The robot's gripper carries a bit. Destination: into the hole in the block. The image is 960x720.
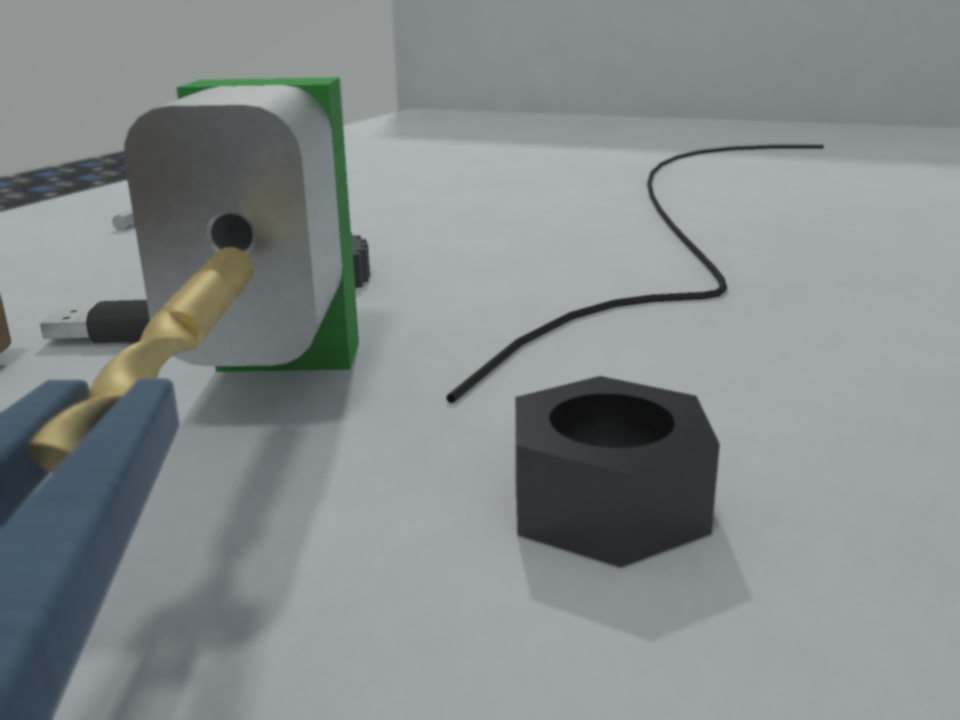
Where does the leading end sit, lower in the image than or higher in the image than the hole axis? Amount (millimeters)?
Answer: lower, 3.6 mm
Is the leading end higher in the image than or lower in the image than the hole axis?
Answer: lower
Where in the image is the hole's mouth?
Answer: [231, 235]
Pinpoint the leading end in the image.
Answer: [233, 266]
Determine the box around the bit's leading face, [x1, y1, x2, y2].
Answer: [216, 250, 250, 282]
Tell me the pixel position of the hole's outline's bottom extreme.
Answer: [233, 255]
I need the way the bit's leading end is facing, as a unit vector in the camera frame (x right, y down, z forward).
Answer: [0.00, -0.38, 0.92]
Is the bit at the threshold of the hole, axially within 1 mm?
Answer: no
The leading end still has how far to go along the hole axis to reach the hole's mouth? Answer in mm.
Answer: 8.5 mm
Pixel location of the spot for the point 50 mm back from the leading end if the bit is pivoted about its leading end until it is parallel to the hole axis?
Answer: [135, 375]
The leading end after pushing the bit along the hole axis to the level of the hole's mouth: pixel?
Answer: [244, 253]
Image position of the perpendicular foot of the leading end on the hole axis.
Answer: [218, 247]
